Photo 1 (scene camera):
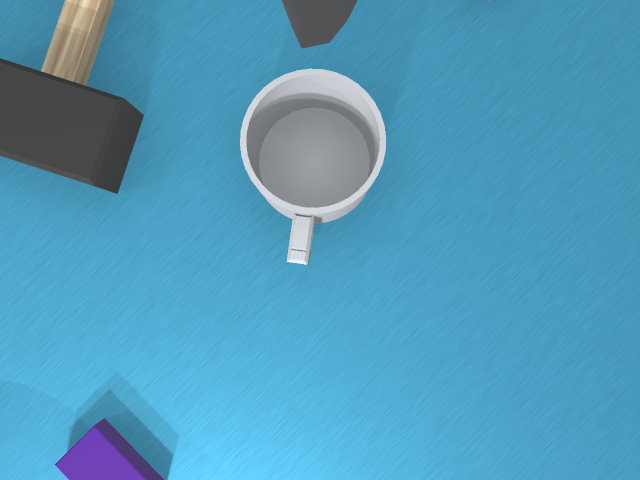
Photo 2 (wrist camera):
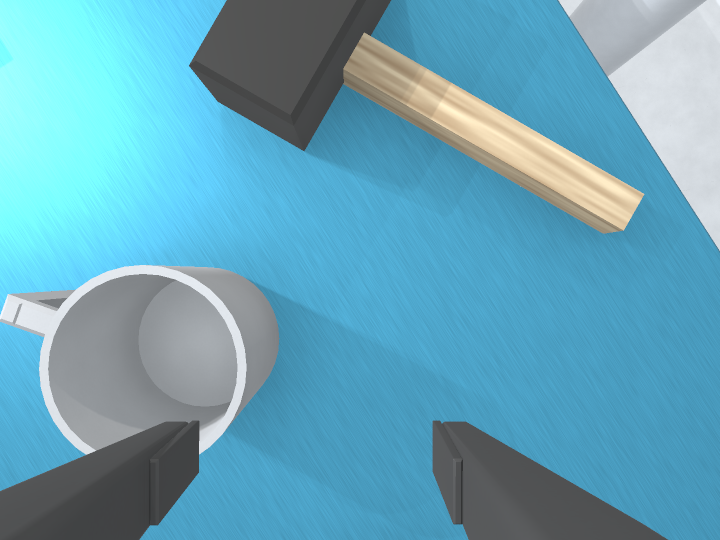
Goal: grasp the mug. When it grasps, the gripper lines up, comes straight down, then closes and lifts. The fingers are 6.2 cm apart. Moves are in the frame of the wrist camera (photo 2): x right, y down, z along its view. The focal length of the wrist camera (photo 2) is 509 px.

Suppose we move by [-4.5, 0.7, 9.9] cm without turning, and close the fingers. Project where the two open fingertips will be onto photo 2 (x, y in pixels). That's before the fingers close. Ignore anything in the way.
[169, 386] and [304, 386]

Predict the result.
It's held firmly, and lifts cleanly.
